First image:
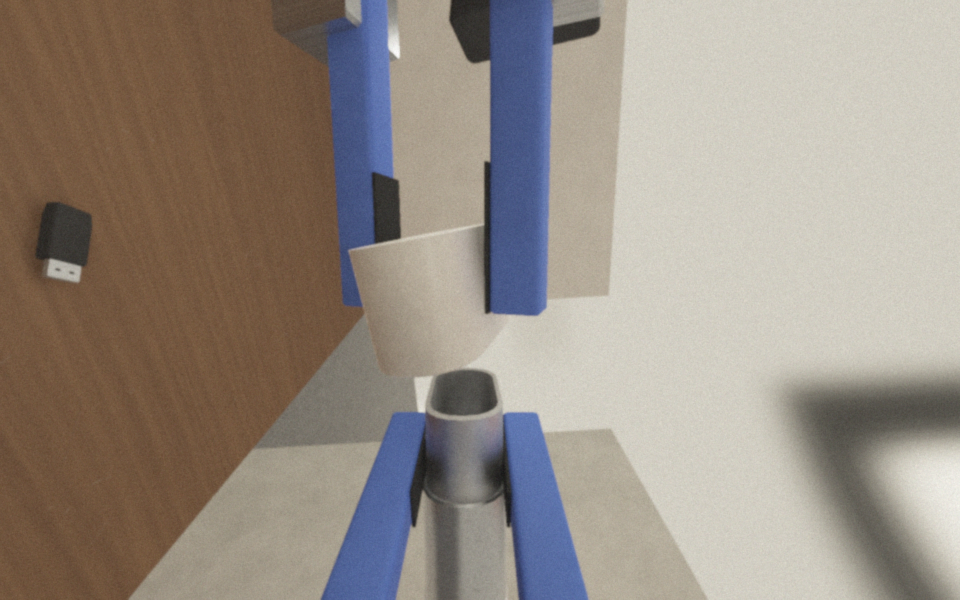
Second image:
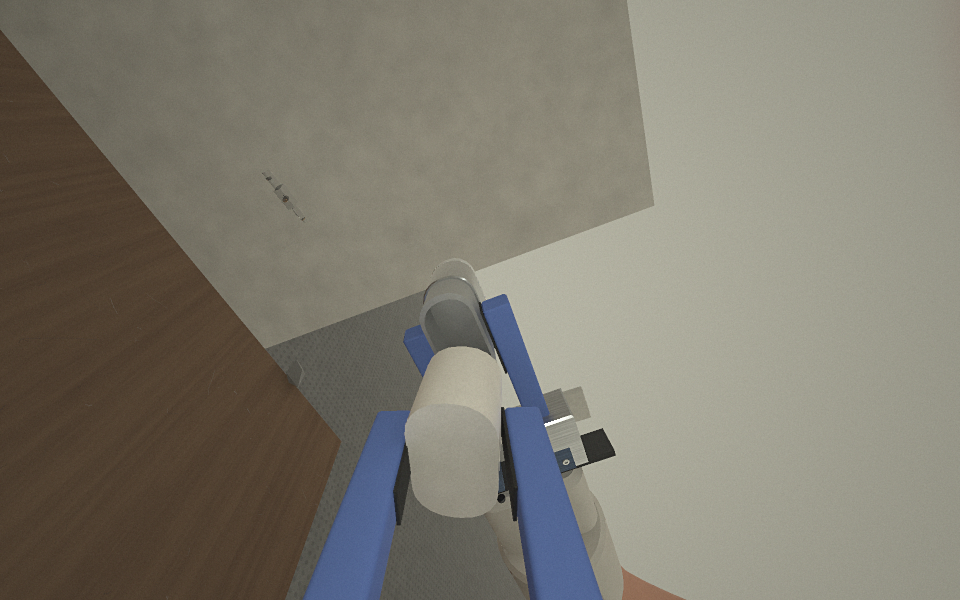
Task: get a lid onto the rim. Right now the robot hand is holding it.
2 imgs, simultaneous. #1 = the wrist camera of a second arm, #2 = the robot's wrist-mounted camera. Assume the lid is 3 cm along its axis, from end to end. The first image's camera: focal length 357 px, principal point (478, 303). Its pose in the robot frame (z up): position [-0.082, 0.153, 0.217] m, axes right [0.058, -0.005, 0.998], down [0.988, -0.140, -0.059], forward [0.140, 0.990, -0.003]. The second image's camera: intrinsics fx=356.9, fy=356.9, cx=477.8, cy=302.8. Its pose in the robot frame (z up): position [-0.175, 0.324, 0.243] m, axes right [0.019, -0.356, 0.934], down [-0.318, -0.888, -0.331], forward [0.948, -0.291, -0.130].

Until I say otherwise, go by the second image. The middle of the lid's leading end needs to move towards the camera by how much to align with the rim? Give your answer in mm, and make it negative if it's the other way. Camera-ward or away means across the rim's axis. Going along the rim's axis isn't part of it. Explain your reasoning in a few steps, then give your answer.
The second image: leading end at (465, 400), rim at (459, 342)
The first image: leading end at (451, 338), rim at (464, 389)
Let g be the gap along the axis, d the offset away from the second image's camera, and s the offset to the right in the second image
s ≈ 3.2 mm
In the second image it looks 21.9 mm out along the axis: 0.4 g + 0.91 d - 0.02 s = 21.9
In the first image it looks 14.1 mm out along the axis: 0.93 g - 0.33 d - 0.16 s = 14.1
Solving: g = 21.0 mm, d = 14.9 mm
Answer: 14.9
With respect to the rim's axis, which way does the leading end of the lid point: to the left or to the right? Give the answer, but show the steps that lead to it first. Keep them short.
Leading end at (465, 400)
20 mm back along its center line: (457, 441)
If it were straight, that would be at (465, 434)
The difference has a component of 7.4 px to the left
At about 3.03 px/mm, that's 7.4 / 3.03 = 2.4 mm
Its back end leans asin(2.4 / 20) = 7° that way, so its leading end points to the right
Answer: Right
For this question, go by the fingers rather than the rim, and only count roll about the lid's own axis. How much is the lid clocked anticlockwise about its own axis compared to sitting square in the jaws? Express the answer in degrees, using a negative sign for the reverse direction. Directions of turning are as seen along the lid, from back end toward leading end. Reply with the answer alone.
1
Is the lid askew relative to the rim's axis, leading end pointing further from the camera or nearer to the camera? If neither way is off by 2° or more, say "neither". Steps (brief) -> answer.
If it were straight, the lid would be seen about 33° from end-on
It's seen about 42° from end-on
Its back end leans 42 - 33 = 9° further from the camera, so its leading end points nearer to the camera
Answer: Nearer
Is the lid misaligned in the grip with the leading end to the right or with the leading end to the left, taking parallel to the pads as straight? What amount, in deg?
Right, 7°
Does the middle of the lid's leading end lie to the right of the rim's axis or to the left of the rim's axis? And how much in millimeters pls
Right, 3.2 mm
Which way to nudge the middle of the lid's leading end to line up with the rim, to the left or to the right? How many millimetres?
Left, 3.2 mm
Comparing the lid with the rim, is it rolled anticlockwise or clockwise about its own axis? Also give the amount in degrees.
Clockwise, 22°
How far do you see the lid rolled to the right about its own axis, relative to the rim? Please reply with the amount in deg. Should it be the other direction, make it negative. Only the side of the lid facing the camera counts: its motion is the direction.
22
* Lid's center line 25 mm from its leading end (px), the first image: (433, 251)
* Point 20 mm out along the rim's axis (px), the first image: (463, 330)
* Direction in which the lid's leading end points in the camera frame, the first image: [0.17, 0.96, 0.23]
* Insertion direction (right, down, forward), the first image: [0.01, 0.99, 0.14]
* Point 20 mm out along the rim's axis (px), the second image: (457, 364)
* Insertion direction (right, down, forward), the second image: [-0.03, -0.30, 0.95]
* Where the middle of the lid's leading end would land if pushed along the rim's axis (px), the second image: (465, 373)
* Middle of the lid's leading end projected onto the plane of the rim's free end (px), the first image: (452, 408)
